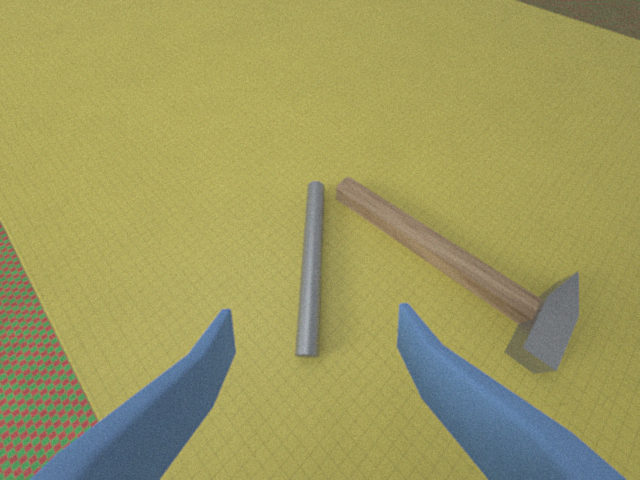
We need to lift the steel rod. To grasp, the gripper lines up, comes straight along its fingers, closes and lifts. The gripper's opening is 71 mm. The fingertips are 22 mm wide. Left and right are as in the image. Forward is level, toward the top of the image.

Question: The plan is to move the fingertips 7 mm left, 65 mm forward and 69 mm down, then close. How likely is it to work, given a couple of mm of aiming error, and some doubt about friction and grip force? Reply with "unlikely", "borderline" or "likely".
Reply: unlikely
